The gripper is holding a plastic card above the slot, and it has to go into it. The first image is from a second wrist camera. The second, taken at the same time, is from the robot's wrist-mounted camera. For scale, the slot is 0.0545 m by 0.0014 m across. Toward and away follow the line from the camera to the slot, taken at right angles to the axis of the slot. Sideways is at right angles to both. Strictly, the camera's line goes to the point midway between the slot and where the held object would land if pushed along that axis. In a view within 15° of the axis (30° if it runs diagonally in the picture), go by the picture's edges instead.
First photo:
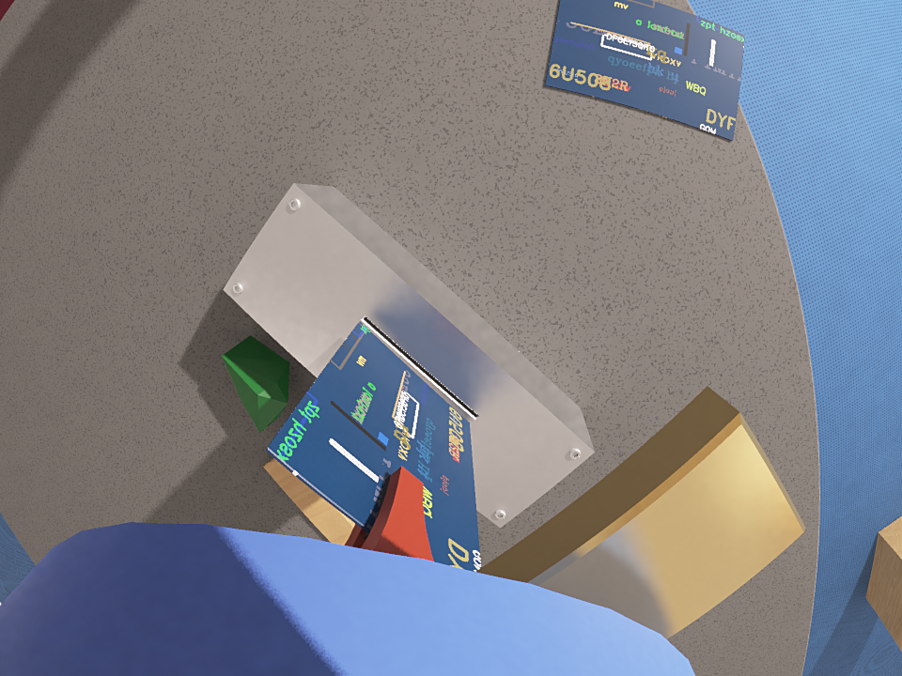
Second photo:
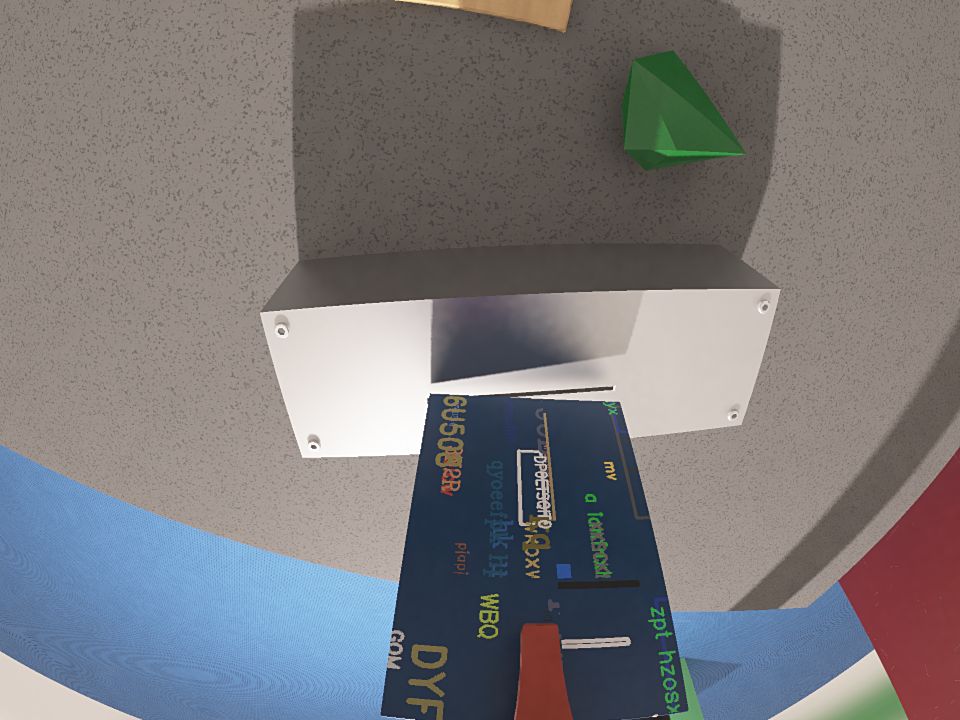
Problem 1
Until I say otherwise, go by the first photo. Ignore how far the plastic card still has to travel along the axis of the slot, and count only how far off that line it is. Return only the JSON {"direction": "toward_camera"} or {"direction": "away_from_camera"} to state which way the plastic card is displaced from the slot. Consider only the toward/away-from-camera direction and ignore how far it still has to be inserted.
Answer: {"direction": "away_from_camera"}
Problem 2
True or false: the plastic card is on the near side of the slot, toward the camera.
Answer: False
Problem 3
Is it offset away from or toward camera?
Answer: Away
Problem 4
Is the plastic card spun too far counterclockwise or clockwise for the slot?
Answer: Clockwise
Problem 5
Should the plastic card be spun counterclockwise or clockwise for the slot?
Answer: Counterclockwise
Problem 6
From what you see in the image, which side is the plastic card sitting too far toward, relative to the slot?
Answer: The left
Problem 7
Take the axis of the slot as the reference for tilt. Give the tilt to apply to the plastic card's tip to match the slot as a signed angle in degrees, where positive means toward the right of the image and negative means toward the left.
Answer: +6°
